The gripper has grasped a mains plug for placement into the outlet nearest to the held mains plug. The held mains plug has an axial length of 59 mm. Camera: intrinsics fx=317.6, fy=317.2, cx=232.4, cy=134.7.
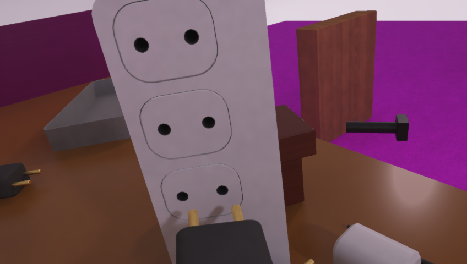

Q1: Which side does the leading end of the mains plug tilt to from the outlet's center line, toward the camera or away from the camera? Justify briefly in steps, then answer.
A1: If it were straight, the mains plug would be seen about 39° from end-on
It's seen about 45° from end-on
Its tail end leans 45 - 39 = 6° away from the camera, so its leading end points toward the camera
Answer: Toward

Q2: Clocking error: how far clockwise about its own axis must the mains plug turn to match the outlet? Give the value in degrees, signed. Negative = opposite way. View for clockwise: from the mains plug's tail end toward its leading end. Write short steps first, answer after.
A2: Across its leading end, its midline runs from x=188, y=212 to x=240, y=206
Matched to the outlet, that would run from x=188, y=215 to x=240, y=204
So it's rolled about 8° clockwise
Answer: -8

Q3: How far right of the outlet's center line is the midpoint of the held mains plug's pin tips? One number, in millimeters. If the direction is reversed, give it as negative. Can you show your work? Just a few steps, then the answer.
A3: Leading end at x=214, y=209, outlet at x=202, y=193
Gap along the axis ≈ 10.7 mm
Pushed straight in, it lands at x=214, y=195
Its miss has a component of 12.2 px right
Scale that way ≈ 2.13 px/mm
Offset = 12.2 / 2.13 = 5.7 mm
Answer: 5.7

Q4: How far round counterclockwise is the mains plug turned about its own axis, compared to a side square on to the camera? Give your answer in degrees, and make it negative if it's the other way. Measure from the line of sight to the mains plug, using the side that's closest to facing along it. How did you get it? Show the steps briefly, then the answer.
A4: Across its leading end, its midline runs from x=188, y=212 to x=240, y=206
Square to the camera, that would run from x=188, y=214 to x=240, y=205
So it's rolled about 4° clockwise
Answer: -4

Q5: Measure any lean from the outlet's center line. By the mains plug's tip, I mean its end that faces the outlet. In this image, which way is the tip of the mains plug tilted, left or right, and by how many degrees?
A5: Left, 6 degrees

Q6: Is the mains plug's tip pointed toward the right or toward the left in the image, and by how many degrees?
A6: Toward the left, 6°
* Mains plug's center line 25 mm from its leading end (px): x=221, y=257
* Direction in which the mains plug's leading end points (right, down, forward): [-0.15, -0.51, 0.84]
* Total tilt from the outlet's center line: 8°
